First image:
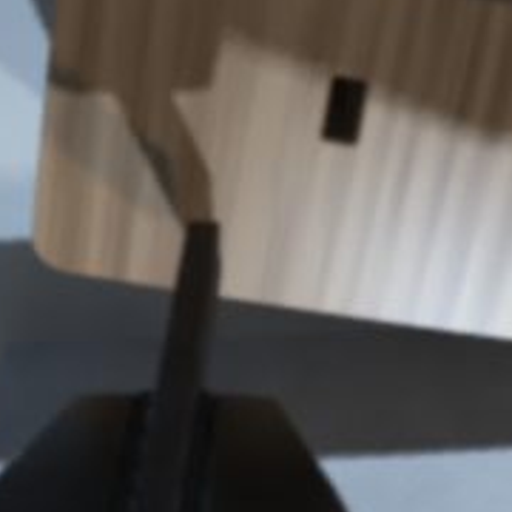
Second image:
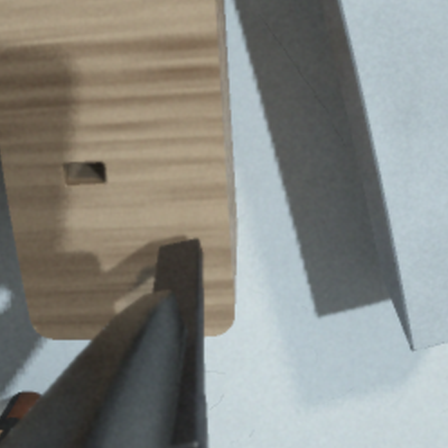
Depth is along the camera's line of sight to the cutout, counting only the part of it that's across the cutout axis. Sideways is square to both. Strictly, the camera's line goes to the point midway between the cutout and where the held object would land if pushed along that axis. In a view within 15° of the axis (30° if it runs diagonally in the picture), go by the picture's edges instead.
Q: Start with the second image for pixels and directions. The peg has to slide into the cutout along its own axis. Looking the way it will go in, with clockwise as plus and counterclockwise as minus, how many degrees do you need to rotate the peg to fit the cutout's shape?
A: +10°
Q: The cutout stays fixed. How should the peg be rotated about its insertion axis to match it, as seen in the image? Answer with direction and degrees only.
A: clockwise 10 degrees
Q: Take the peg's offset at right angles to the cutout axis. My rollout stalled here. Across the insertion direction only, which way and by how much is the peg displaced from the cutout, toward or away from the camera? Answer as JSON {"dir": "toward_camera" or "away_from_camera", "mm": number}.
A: {"dir": "away_from_camera", "mm": 4.1}
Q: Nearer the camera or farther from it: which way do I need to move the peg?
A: Nearer the camera.
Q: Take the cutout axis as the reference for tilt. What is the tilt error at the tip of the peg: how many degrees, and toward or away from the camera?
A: 2° away from the camera
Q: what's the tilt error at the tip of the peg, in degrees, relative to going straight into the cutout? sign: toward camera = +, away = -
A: -2°
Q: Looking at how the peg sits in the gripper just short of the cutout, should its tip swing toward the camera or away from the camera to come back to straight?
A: Its tip should swing 2° toward the camera.
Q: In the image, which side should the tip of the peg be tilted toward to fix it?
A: Right
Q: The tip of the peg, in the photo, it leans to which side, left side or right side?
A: left
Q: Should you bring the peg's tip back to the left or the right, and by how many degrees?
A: The right, 3°
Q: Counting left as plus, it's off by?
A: -23.5 mm
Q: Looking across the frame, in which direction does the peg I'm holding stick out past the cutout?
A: To the right.
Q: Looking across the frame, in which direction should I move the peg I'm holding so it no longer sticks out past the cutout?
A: To the left.
